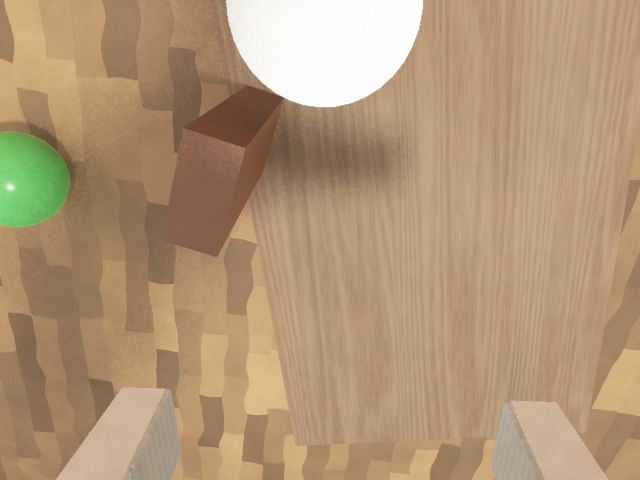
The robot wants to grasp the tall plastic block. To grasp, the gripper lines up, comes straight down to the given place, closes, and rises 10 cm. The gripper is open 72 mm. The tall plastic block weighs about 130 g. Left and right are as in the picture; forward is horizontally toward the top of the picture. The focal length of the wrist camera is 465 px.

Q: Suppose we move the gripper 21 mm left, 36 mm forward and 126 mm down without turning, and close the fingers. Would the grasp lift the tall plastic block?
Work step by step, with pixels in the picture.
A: Open fingertips: (211, 137) and (374, 139)
Their height above the table: 94 mm
Way in: a finger hits the tall plastic block at (189, 180).
Answer: No.
